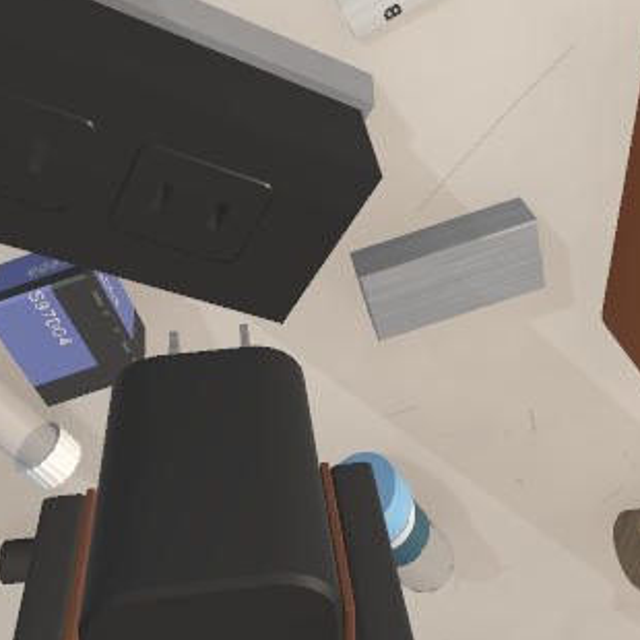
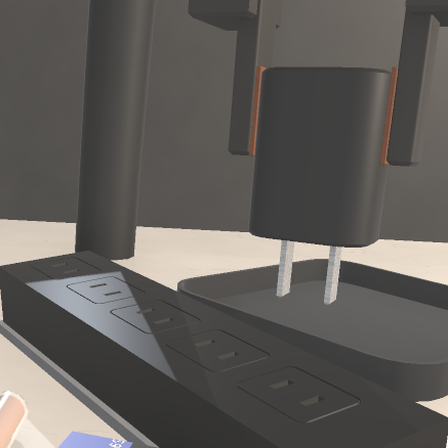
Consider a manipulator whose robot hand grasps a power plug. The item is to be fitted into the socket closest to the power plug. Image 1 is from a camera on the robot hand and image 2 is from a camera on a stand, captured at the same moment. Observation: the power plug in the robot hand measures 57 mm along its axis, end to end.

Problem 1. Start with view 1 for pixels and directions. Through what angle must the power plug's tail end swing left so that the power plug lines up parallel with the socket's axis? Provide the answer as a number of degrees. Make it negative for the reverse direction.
-0.1

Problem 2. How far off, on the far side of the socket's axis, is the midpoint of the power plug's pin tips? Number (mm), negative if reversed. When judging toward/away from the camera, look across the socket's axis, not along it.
7

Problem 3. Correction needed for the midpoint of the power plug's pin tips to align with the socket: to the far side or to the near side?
near side

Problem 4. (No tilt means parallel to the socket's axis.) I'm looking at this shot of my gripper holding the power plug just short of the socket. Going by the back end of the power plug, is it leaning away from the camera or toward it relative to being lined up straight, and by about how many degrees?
Toward the camera, 7.4°

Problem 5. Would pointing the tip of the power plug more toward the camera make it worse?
No

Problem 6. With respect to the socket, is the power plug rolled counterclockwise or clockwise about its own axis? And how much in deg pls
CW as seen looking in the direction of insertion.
counterclockwise, 28.9 deg

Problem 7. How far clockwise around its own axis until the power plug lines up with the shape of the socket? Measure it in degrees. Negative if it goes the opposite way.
28.9
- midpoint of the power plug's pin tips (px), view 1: (210, 339)
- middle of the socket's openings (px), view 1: (190, 207)
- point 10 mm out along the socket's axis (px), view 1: (189, 237)
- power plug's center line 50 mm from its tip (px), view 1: (214, 594)
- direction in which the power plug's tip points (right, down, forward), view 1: [-0.10, -0.50, 0.86]
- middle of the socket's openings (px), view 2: (296, 392)
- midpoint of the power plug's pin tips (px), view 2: (305, 298)
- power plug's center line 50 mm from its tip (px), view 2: (327, 101)
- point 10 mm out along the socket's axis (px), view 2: (298, 360)
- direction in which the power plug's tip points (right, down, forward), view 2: [-0.05, 0.97, 0.24]
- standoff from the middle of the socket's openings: 31 mm
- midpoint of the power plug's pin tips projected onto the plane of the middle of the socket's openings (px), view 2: (299, 405)
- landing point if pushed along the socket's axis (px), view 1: (208, 231)

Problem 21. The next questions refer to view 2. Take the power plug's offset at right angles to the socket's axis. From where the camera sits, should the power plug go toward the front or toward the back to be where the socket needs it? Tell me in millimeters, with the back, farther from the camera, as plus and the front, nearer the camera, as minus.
+8 mm

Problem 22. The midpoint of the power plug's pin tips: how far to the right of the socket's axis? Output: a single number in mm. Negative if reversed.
1
